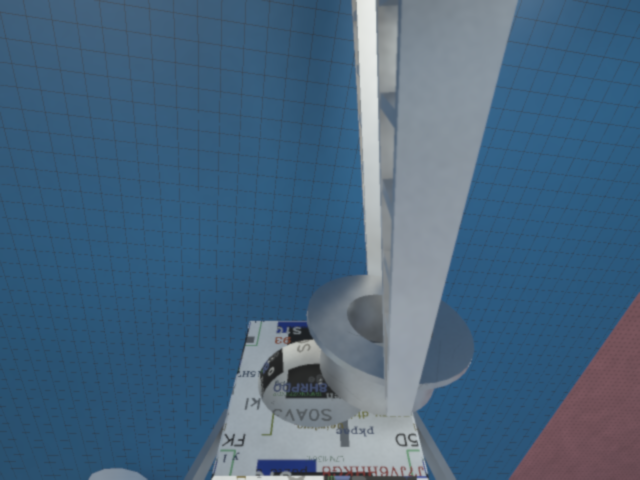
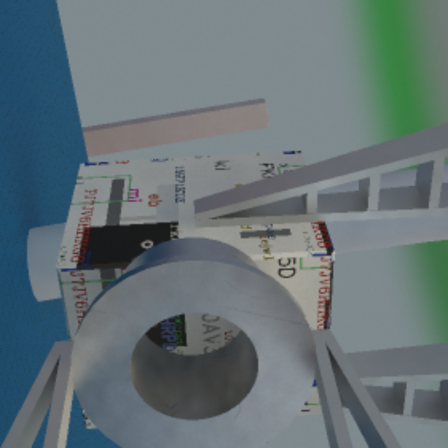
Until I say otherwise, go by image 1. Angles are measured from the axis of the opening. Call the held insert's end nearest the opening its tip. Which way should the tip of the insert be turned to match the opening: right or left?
Right
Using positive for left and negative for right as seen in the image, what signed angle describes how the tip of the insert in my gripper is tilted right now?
8.6°
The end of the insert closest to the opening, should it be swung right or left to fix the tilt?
It should be swung right.
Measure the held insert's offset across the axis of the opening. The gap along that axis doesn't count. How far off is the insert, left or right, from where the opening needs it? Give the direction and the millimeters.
18.3 mm right
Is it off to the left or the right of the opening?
right
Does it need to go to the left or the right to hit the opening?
left
